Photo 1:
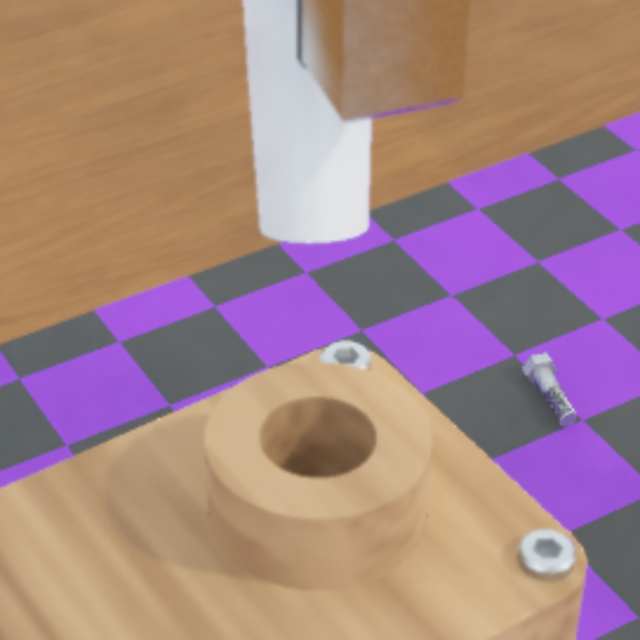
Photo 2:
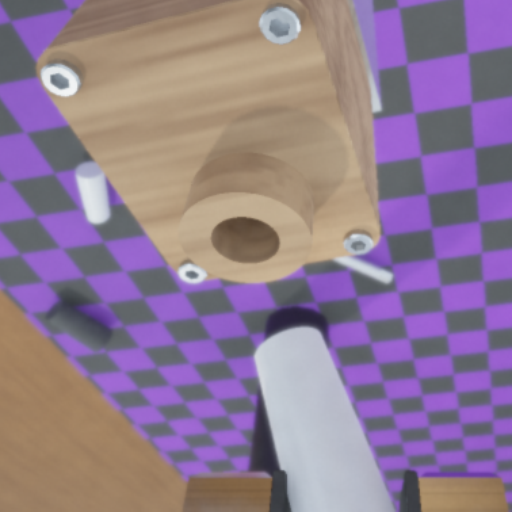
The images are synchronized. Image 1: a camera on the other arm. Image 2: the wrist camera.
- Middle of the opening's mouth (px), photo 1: x=317, y=436
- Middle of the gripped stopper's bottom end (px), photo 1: x=314, y=227
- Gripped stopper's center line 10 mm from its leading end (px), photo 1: x=311, y=141
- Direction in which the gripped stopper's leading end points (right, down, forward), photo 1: [0.04, 0.94, 0.34]
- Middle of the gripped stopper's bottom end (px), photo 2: x=288, y=347
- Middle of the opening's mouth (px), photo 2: x=245, y=241
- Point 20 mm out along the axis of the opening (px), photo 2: x=231, y=324
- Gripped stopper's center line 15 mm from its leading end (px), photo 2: x=315, y=428
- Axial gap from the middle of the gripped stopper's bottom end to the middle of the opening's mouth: 2.27 cm
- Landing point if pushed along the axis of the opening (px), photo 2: x=296, y=251
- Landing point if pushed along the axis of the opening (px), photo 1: x=313, y=376
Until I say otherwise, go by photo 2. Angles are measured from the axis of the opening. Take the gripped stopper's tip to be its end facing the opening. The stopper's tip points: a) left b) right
a
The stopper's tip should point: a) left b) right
b
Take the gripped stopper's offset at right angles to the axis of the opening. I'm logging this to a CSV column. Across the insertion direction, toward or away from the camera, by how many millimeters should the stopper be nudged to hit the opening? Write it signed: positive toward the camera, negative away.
1.2
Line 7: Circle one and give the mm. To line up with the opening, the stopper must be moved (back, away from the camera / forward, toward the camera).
Forward, toward the camera, 1.2 mm
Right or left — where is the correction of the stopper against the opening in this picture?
Left
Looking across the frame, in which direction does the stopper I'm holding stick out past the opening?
To the right.
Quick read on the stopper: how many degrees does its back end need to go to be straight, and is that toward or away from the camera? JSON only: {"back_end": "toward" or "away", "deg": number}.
{"back_end": "toward", "deg": 2}
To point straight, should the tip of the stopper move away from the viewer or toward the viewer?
away
